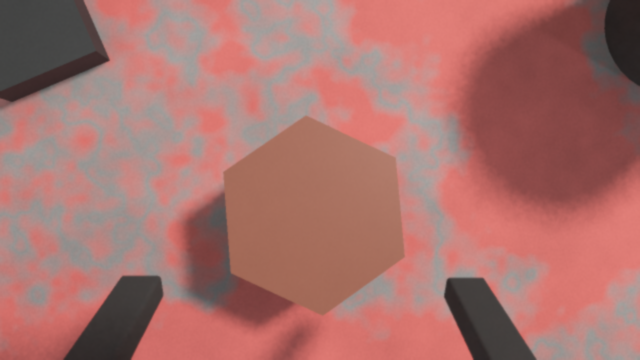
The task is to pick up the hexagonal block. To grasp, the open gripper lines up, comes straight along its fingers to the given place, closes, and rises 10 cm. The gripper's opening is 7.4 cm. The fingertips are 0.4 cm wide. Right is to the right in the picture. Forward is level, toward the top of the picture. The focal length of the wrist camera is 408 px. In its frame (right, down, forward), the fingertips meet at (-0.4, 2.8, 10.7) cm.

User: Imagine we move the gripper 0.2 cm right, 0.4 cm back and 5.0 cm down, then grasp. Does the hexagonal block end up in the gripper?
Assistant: No
